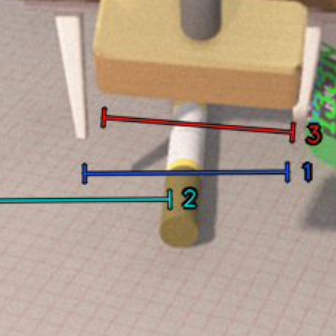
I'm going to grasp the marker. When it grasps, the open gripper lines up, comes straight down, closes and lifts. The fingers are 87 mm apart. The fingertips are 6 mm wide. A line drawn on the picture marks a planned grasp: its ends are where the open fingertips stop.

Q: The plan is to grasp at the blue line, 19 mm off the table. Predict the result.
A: The fingers miss it, and close on air.
